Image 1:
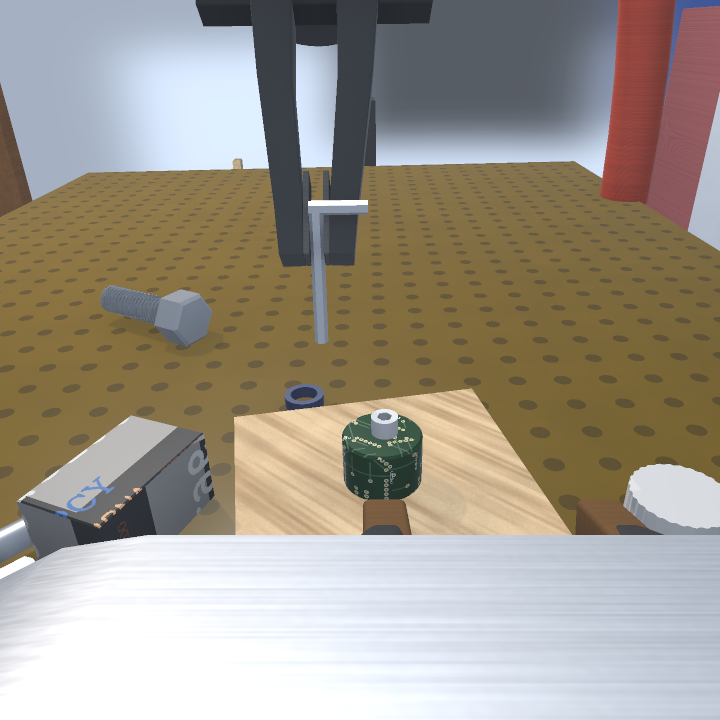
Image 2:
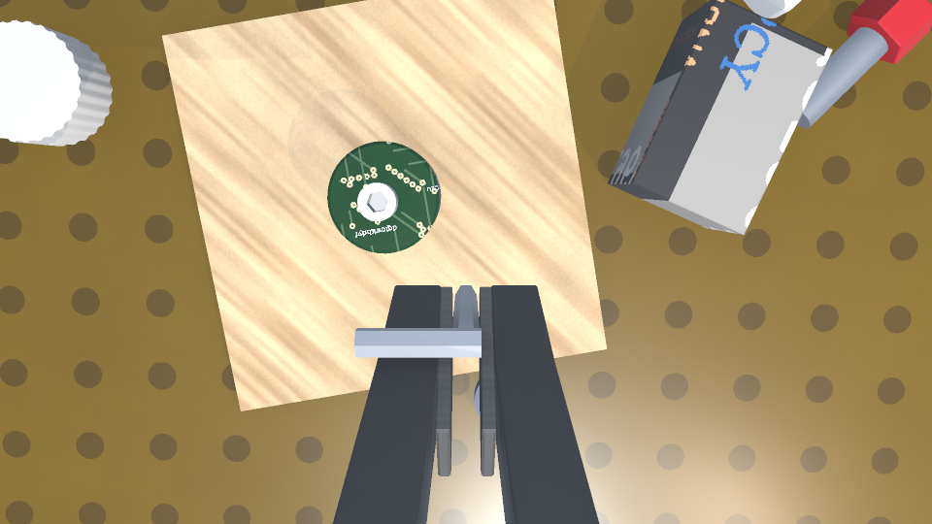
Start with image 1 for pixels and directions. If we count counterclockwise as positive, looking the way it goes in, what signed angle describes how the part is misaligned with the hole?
-10°
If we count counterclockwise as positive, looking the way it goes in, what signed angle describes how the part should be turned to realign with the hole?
10°
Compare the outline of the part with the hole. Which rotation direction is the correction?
Counterclockwise
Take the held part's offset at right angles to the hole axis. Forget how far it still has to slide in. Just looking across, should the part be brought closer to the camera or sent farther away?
closer
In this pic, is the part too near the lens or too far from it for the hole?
Too far
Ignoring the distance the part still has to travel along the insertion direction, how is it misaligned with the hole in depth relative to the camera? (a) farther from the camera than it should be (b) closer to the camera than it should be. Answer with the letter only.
a
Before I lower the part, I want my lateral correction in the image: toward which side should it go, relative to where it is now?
The right.
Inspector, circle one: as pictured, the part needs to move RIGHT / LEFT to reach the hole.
Right
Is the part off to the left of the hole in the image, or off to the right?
It's off to the left.
